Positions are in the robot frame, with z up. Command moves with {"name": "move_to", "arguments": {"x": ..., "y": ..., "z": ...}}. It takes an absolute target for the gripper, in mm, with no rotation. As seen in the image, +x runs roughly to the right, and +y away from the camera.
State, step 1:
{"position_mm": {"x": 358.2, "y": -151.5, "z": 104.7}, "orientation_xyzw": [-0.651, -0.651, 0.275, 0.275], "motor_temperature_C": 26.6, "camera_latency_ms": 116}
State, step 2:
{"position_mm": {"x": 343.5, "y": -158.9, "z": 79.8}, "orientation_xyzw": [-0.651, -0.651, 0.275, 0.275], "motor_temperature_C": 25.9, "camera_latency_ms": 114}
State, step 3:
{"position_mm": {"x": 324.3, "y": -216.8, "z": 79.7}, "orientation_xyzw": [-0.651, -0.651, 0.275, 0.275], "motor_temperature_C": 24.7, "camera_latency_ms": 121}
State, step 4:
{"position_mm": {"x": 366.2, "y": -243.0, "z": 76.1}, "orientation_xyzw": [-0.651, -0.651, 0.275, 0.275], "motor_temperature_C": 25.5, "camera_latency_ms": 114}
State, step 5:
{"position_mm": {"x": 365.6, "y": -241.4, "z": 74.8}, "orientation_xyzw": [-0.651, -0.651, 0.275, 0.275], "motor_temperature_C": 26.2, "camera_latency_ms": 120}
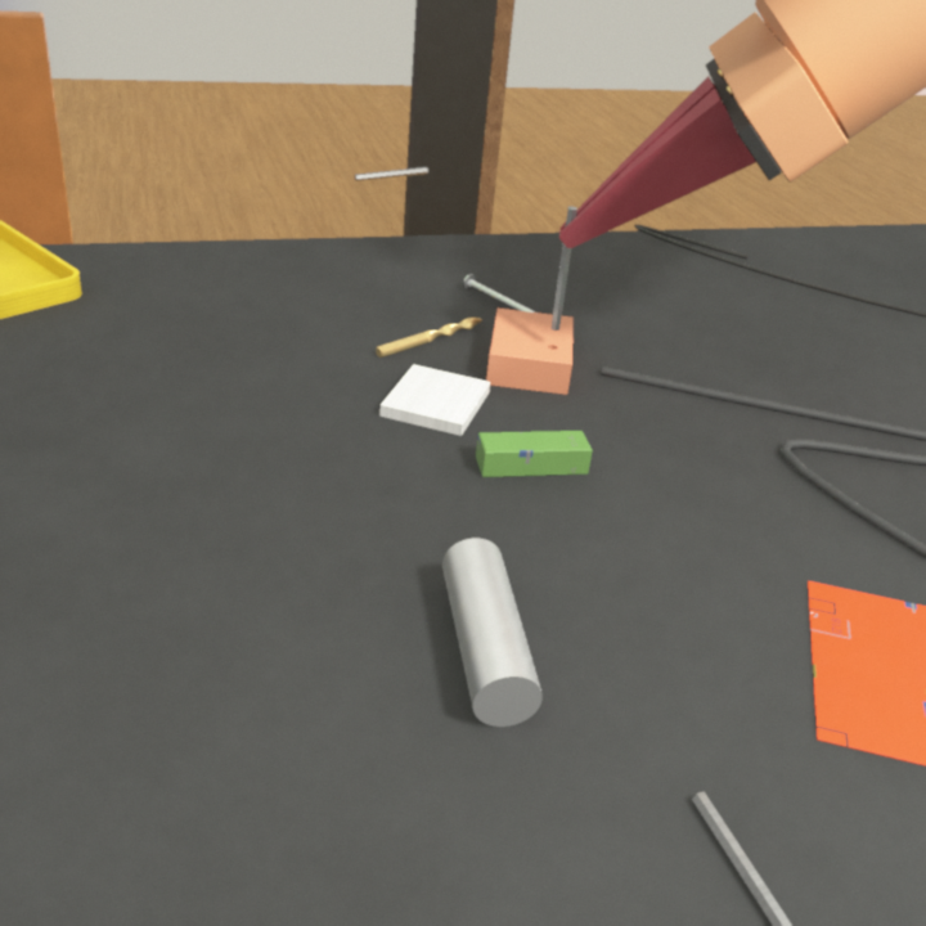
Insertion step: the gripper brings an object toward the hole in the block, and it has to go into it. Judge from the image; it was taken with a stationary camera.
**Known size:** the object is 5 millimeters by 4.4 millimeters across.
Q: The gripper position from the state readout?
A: {"x": 365.6, "y": -241.4, "z": 74.8}

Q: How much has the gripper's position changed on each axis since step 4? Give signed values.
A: {"x": -0.6, "y": 1.6, "z": -1.3}

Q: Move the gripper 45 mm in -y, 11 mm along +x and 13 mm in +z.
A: {"name": "move_to", "arguments": {"x": 376.6, "y": -286.4, "z": 87.8}}
